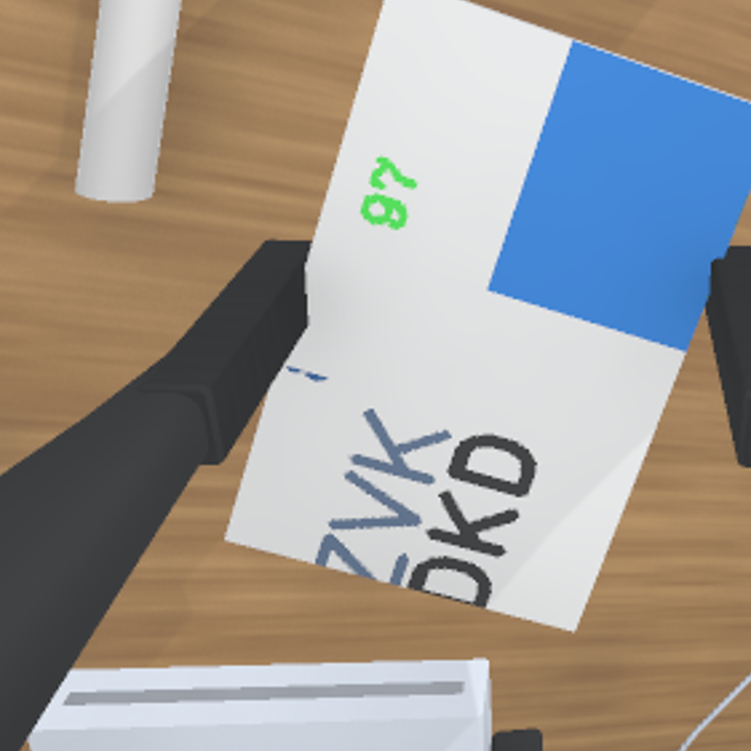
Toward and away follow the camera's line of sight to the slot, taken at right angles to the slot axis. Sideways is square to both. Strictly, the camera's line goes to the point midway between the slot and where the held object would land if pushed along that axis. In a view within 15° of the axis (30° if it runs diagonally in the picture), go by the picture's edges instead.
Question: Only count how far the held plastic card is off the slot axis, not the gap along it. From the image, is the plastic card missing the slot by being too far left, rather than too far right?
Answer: No
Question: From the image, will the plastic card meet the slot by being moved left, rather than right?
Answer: Yes
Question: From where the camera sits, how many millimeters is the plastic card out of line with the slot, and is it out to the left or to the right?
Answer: 20 mm, to the right
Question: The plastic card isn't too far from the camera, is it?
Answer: Yes, it is.
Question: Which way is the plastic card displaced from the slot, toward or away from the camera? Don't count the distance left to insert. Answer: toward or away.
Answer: away
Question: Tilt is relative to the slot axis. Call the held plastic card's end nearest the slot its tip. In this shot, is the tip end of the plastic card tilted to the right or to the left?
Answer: It's tilted to the left.
